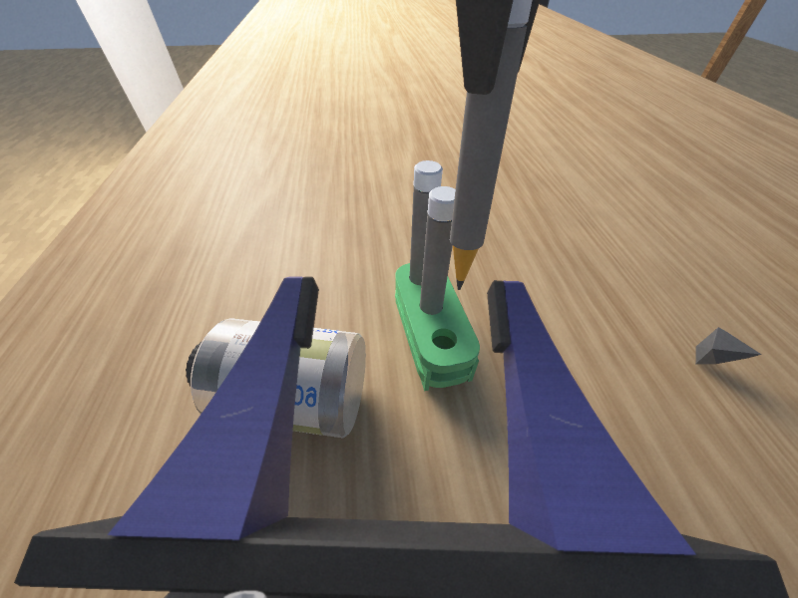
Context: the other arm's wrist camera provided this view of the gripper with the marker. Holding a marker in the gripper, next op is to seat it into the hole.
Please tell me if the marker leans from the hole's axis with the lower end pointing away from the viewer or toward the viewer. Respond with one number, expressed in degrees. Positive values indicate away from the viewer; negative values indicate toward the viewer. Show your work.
If it were straight, the marker would be seen about 45° from end-on
It's seen about 50° from end-on
Its rear end leans 50 - 45 = 5° away from the viewer, so its lower end points toward the viewer
Answer: -5
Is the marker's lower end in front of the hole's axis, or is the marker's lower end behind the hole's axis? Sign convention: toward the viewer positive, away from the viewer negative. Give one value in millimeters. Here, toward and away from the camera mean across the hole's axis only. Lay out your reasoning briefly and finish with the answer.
Lower end at [458, 289], hole at [444, 338]
Gap along the axis ≈ 44.5 mm
Pushed straight in, it lands at [448, 340]
Its miss has a component of 1.3 px toward the viewer
Scale that way ≈ 1.33 px/mm
Offset = 1.3 / 1.33 = 1.0 mm
Answer: +1.0
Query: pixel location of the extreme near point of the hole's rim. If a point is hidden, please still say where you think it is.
[442, 348]
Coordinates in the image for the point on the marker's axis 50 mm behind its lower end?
[473, 194]
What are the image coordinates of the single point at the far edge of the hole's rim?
[446, 328]
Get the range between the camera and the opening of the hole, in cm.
20.8 cm
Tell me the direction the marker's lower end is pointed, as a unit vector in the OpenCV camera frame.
[0.01, 0.71, 0.70]
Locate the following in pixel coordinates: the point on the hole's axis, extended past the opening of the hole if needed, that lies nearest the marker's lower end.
[453, 286]
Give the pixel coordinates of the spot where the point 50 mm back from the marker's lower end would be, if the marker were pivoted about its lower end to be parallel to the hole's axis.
[477, 200]
